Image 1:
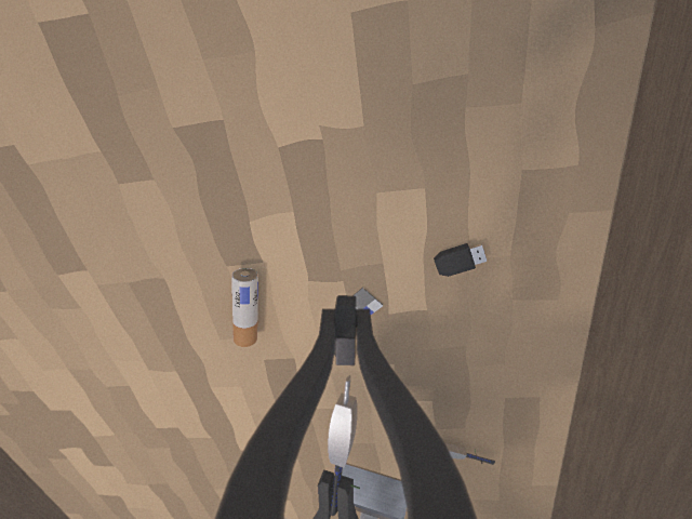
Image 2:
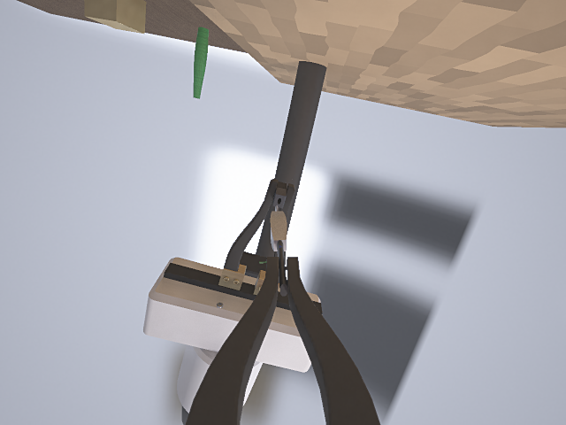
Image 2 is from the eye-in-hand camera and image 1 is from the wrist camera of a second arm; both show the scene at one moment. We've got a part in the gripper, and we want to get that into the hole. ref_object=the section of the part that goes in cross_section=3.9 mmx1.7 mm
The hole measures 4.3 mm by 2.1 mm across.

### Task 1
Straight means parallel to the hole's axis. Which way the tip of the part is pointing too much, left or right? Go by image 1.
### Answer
It points too much to the right.

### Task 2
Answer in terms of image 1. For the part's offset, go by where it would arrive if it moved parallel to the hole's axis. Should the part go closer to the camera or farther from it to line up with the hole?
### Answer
Farther

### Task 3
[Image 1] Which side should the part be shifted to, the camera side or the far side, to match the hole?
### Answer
The far side, 1.6 mm.

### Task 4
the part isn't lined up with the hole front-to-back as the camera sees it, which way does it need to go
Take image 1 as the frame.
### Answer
back, away from the camera

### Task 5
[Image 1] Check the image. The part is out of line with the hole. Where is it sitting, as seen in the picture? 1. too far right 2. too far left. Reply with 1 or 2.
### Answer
1

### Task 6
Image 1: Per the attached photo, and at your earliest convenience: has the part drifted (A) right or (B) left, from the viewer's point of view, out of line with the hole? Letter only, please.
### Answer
A
